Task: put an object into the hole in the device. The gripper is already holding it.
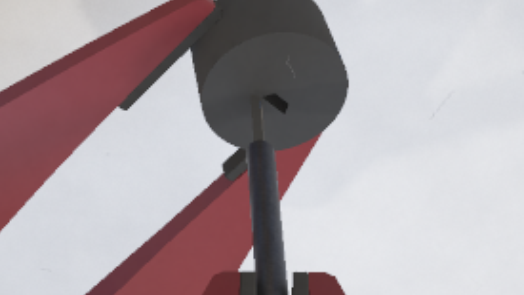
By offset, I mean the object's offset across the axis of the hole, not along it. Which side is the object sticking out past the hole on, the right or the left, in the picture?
left

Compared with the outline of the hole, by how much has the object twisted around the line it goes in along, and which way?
Clockwise, 33°.

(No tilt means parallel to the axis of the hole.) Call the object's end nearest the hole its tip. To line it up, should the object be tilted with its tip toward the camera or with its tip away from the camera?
Tilt it 5° with its tip away from the camera.

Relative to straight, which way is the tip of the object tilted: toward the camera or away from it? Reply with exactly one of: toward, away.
toward

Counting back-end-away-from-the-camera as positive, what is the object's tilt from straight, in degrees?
5 degrees

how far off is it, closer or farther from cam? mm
closer, 1.4 mm

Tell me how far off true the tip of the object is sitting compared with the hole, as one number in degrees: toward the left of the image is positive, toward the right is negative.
-8°

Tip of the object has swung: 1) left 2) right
2

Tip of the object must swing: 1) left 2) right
1
